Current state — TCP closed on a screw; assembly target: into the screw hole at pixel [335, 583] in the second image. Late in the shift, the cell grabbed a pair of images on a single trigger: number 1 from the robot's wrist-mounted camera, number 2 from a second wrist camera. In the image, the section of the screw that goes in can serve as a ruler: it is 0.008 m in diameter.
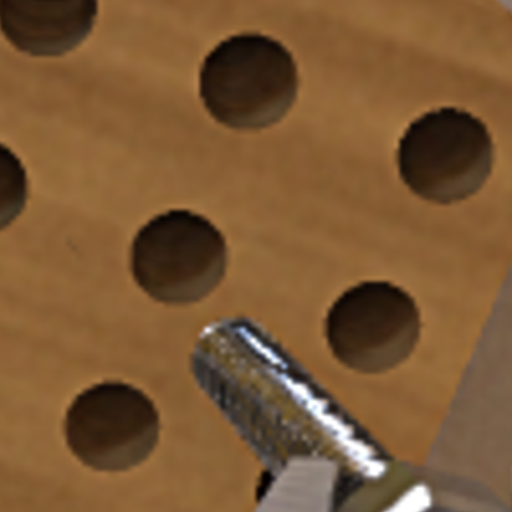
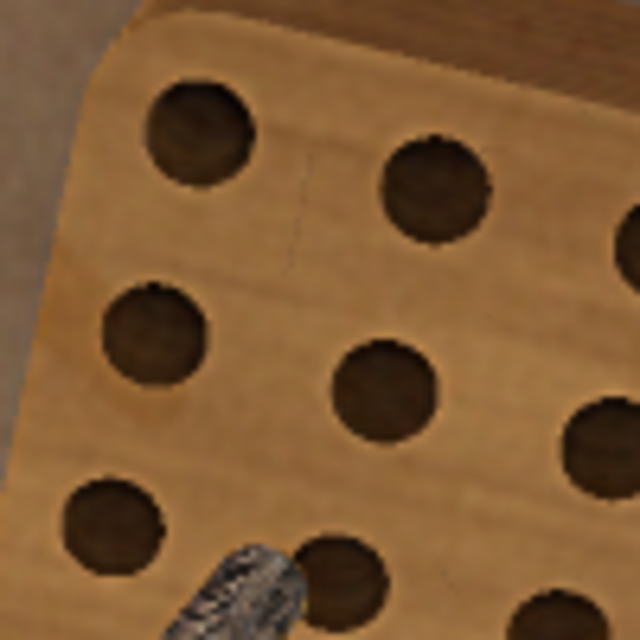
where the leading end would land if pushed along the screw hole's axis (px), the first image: (223, 313)
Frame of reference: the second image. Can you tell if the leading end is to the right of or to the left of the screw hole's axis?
left
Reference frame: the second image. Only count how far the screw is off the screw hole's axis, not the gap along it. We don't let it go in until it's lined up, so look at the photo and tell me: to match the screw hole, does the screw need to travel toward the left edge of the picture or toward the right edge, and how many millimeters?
Toward the right edge, 5.8 mm
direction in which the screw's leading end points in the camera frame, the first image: [-0.34, -0.32, 0.89]
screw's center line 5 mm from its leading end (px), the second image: (244, 612)
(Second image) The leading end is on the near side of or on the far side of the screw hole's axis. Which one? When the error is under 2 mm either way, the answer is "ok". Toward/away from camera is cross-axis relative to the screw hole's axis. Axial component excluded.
near side
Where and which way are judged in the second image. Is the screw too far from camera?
No
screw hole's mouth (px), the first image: (178, 258)
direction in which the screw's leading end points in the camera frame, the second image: [0.38, -0.34, 0.86]
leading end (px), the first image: (233, 357)
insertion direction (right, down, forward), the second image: [0.19, -0.33, 0.92]
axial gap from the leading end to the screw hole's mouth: 12.9 mm
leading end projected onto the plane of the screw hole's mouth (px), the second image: (278, 529)
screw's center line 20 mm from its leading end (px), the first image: (301, 433)
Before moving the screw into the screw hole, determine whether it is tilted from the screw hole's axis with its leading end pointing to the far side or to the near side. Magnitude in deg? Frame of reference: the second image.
4° to the near side
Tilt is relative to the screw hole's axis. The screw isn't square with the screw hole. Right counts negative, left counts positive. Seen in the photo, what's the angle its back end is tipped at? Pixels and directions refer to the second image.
11°
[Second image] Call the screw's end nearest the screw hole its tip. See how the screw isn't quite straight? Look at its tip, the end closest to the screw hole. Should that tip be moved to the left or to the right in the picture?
Left
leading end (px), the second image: (263, 587)
